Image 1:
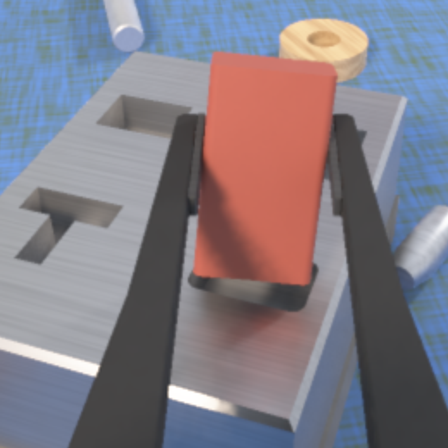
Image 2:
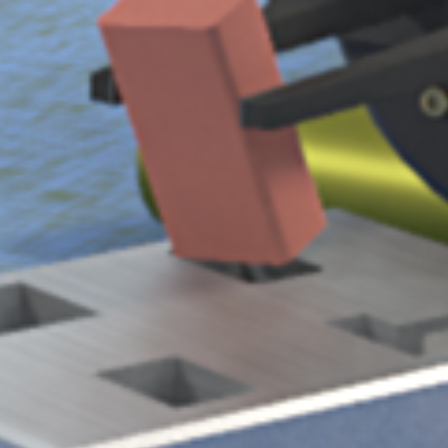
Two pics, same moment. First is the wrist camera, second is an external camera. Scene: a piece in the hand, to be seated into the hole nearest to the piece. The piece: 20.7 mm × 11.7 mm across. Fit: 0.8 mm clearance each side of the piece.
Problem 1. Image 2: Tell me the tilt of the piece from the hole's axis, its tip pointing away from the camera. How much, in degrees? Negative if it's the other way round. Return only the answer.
12
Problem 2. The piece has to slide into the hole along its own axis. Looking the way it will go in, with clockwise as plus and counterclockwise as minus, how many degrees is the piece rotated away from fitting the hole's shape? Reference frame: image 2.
-18°
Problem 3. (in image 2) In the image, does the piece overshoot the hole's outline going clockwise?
No.
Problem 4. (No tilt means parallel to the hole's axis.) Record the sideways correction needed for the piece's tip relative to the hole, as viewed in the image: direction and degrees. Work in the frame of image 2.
Left, 16°
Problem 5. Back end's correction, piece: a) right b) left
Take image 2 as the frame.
a
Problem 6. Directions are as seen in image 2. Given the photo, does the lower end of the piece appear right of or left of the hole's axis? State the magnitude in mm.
Right, 0.7 mm
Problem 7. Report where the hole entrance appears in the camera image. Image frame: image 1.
(253, 274)
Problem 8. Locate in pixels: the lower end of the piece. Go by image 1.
(251, 265)
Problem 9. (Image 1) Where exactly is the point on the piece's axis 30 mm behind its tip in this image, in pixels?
(269, 106)
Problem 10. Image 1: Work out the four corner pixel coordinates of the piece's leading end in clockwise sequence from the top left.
(196, 247), (306, 257), (310, 285), (192, 275)
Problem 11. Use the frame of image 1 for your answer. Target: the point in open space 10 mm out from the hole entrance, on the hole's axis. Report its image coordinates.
(253, 234)
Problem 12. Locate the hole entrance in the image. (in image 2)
(244, 260)
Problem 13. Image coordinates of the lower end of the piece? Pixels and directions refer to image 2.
(249, 239)
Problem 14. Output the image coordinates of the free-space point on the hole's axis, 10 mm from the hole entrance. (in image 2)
(244, 191)
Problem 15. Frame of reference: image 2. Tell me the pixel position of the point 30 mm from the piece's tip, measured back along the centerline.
(189, 52)
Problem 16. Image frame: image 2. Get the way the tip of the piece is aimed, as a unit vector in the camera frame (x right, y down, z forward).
[0.29, 0.78, 0.55]
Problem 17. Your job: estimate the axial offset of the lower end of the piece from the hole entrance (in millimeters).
3.0 mm
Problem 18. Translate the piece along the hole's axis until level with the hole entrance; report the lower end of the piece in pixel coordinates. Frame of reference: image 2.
(249, 259)
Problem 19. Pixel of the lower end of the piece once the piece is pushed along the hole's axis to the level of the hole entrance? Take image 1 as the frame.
(252, 277)
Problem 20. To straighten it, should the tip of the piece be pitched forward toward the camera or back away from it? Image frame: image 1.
The tip should be pitched back away from the camera.
